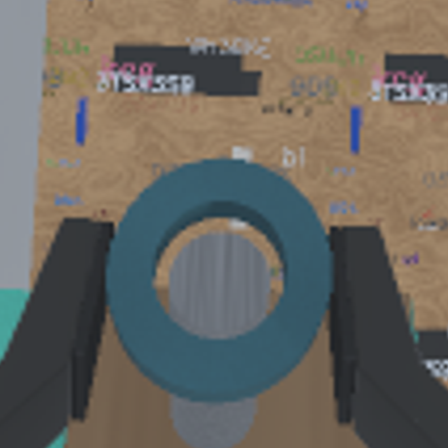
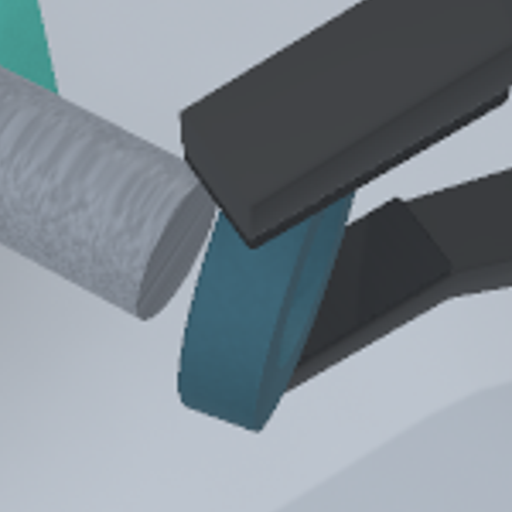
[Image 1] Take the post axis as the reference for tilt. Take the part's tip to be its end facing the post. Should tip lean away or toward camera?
toward
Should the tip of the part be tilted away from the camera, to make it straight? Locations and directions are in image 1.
No
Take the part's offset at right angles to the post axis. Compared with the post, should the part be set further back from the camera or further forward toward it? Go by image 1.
Further back
